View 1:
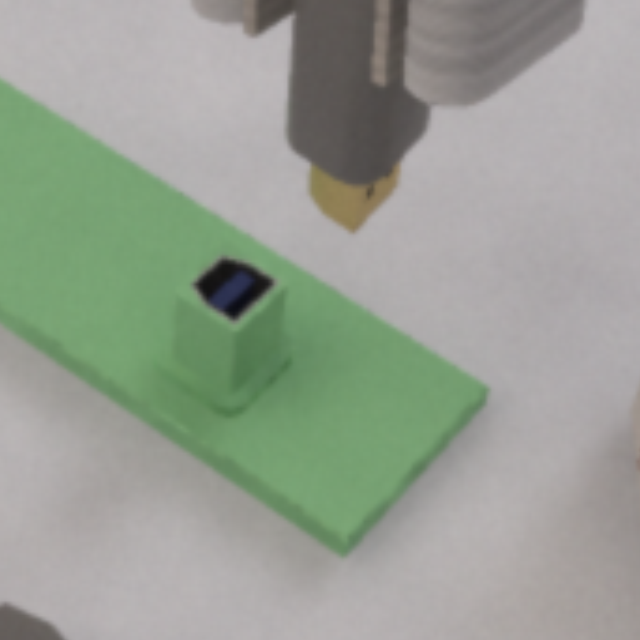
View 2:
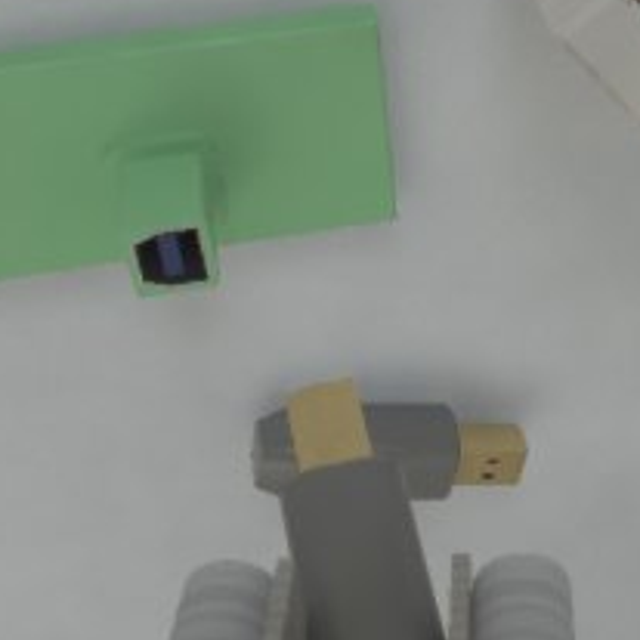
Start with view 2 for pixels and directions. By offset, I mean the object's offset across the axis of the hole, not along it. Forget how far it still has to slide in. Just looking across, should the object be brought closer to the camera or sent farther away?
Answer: farther away
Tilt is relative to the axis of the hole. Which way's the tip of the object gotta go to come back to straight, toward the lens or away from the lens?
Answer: Away
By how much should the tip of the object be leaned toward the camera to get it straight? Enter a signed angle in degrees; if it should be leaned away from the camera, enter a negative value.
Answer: -7°
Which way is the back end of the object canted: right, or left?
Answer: It's canted right.
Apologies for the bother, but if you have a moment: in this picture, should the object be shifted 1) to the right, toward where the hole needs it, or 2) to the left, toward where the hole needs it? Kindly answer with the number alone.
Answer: 2
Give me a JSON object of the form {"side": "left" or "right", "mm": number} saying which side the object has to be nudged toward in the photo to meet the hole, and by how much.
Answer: {"side": "left", "mm": 15}
